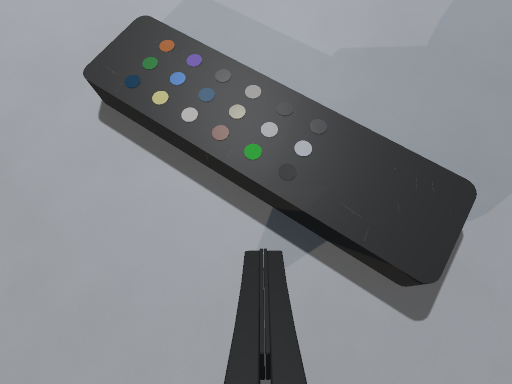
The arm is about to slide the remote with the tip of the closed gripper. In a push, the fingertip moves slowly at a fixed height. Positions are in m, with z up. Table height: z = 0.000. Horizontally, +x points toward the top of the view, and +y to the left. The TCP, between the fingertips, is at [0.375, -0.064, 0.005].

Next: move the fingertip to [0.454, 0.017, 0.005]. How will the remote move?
It slides along with almost no turn.

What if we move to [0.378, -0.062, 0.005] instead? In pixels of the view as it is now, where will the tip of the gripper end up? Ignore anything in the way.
[256, 251]
